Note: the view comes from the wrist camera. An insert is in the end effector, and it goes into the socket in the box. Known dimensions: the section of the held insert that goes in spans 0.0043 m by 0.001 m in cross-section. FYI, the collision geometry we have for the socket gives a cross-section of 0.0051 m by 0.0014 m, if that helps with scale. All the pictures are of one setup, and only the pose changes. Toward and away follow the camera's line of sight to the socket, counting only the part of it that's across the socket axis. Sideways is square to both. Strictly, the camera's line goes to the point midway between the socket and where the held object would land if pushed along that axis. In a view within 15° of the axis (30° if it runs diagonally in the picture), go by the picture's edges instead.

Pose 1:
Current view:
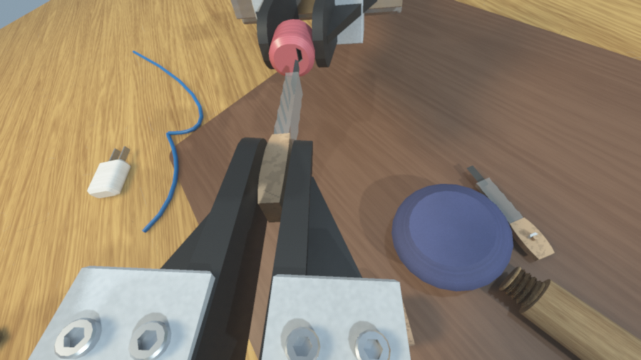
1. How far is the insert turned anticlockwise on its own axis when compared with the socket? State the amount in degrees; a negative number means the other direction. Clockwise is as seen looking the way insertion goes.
0
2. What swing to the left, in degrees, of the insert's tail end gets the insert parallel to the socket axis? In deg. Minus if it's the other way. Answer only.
0
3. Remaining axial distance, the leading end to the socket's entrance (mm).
7.3 mm

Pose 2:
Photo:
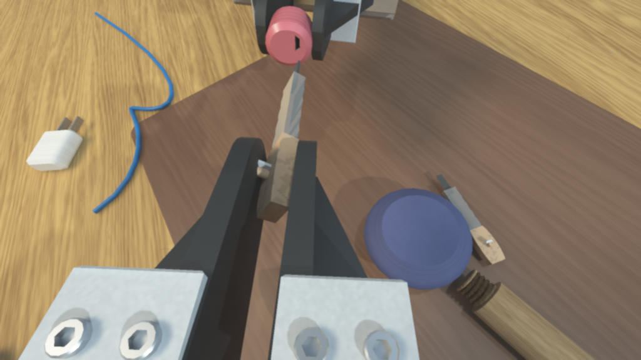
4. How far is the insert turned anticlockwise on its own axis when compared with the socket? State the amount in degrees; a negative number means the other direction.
-28
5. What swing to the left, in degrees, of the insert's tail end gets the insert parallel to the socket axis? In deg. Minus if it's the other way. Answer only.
0
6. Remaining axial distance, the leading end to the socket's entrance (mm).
9.5 mm

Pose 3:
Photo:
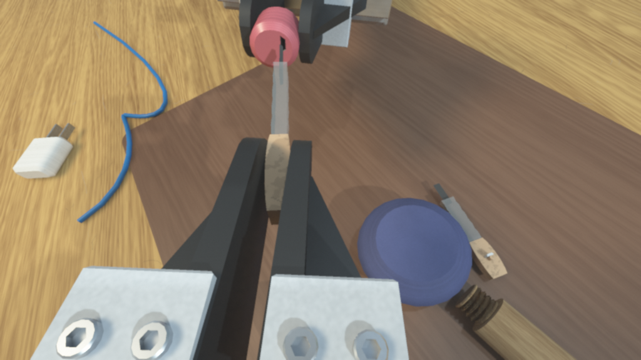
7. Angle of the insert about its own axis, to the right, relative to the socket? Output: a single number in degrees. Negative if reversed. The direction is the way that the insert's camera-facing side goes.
0
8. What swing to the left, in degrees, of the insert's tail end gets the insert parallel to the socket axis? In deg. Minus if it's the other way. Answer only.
9
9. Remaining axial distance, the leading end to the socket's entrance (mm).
4.5 mm
